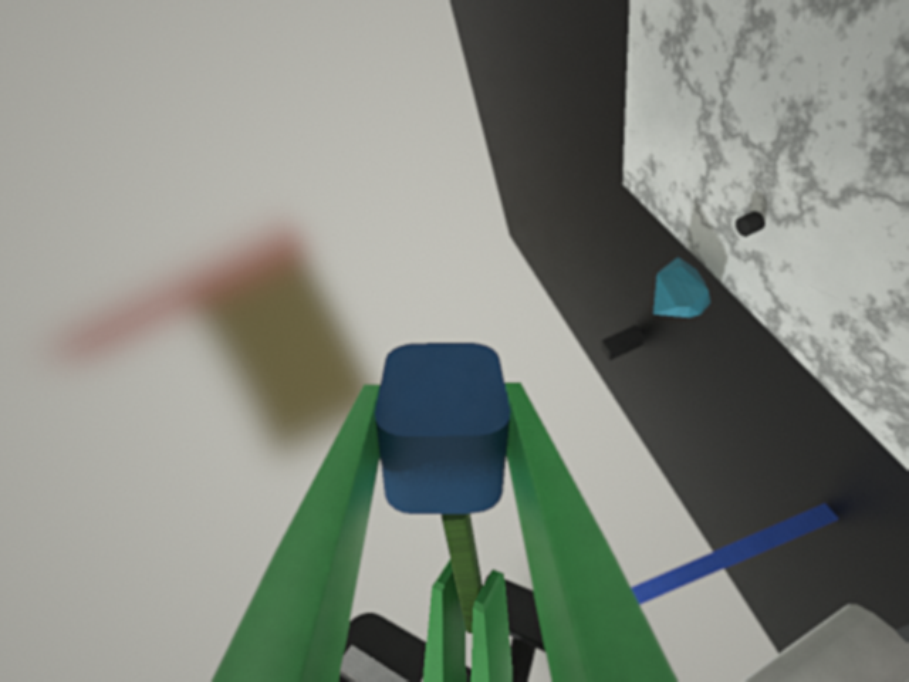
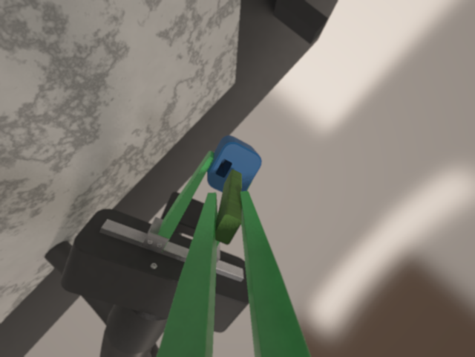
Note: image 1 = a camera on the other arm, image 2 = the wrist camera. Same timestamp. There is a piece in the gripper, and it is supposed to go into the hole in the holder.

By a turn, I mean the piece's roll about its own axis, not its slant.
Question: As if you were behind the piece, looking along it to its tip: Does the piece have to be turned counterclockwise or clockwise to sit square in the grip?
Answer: counterclockwise
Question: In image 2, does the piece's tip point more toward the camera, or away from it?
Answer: away
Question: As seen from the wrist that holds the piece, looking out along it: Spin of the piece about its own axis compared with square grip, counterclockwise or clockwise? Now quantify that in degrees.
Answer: clockwise, 28°
